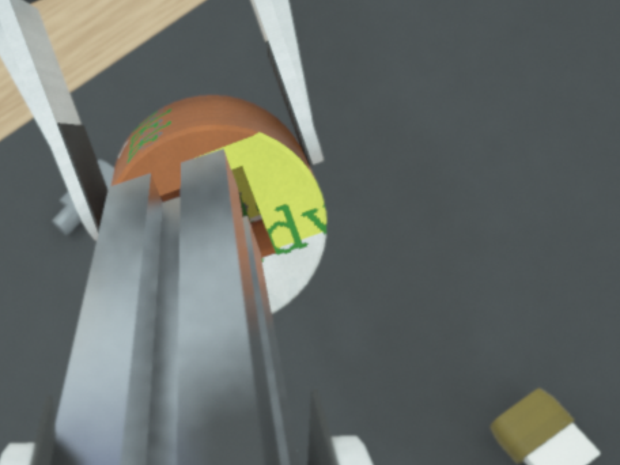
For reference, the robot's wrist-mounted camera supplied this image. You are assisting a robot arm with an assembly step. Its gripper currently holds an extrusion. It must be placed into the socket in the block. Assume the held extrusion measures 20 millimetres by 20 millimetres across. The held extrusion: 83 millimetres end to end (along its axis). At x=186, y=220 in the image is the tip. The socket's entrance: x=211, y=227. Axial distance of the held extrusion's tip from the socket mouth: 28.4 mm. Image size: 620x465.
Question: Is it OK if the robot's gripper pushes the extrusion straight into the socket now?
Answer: Not yet. Shift the extrusion 4.7 mm right and 13.8 mm away from the camera. Then slide it straight in.
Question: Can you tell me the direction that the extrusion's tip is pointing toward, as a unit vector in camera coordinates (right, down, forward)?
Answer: [0.02, -0.43, 0.90]
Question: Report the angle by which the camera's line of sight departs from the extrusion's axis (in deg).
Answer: 24
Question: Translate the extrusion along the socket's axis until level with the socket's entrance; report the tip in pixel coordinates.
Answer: x=184, y=165
